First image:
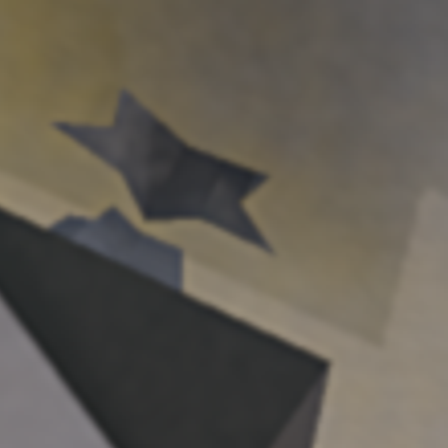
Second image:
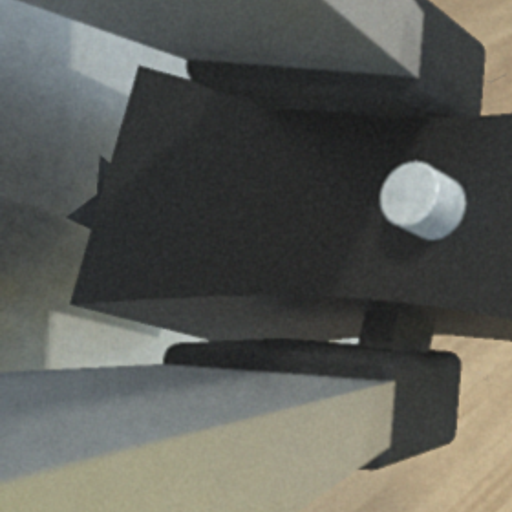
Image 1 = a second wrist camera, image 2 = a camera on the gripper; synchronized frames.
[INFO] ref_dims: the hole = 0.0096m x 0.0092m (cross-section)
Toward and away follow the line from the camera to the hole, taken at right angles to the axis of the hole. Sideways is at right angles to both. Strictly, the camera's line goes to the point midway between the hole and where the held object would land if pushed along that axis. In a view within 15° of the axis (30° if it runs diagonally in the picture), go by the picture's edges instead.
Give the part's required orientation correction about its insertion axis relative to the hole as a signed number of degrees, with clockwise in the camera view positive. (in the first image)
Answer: -5.8°
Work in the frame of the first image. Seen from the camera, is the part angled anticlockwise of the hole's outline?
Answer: No
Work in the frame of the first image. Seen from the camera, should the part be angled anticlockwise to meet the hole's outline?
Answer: Yes
